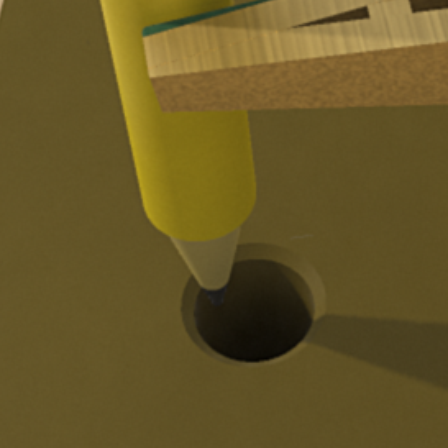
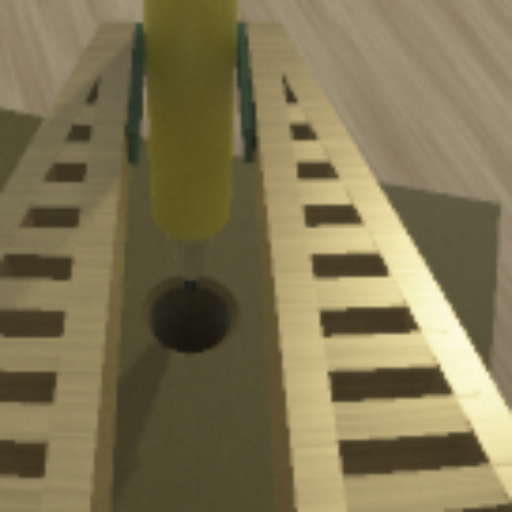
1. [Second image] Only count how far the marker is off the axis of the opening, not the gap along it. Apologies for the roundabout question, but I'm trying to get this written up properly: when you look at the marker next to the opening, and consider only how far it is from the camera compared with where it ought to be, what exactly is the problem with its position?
It's too far from the camera

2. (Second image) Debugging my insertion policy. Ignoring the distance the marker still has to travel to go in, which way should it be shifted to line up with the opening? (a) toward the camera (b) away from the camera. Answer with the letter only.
a
